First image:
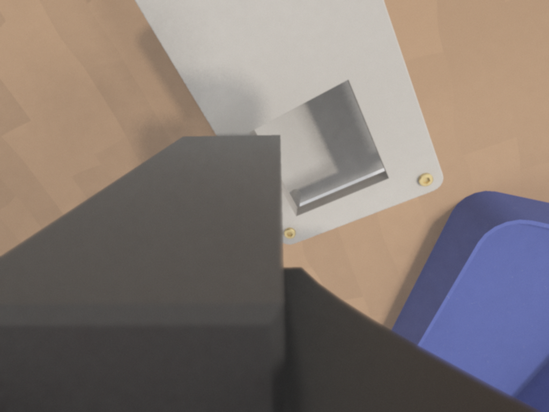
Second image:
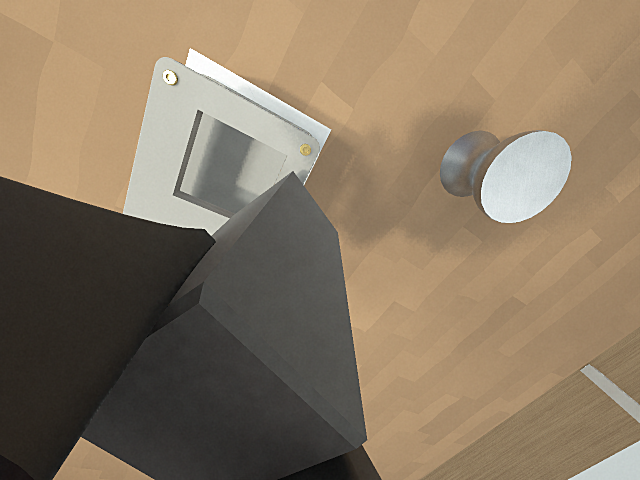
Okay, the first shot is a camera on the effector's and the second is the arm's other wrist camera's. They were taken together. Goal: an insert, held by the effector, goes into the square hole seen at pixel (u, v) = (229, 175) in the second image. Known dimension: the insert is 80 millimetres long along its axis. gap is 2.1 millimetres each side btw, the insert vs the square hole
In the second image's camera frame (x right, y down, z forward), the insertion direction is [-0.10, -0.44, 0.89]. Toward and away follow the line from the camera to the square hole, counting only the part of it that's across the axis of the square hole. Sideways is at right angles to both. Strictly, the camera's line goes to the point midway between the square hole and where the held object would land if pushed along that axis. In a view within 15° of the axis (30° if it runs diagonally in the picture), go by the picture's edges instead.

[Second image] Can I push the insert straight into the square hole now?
Not yet. Tilt the insert's back end 7.3° right, pivoting on its tip. Turn it 27.2° counterclockwise, as seen from its back end. Shift the insert 27.8 mm left and 7.2 mm to the near side. Then guide it straight in.
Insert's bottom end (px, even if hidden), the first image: x=235, y=180
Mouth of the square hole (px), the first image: x=319, y=155
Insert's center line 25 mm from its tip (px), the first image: x=223, y=211
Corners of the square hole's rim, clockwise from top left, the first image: x=249, y=132, x=348, y=79, x=389, y=178, x=296, y=216
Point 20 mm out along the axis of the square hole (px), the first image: x=319, y=177
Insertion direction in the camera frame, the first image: [0.12, -0.45, 0.89]
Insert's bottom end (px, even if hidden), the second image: x=286, y=222
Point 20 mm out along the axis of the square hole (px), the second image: x=216, y=188
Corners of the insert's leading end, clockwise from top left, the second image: x=238, y=214, x=292, y=174, x=333, y=230, x=281, y=264
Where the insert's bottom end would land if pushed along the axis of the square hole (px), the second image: x=287, y=216
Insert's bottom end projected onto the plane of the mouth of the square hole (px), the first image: x=239, y=173
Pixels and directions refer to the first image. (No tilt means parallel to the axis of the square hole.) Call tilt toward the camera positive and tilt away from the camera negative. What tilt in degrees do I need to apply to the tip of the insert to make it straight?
+5.4°
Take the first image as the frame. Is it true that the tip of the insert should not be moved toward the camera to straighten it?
No
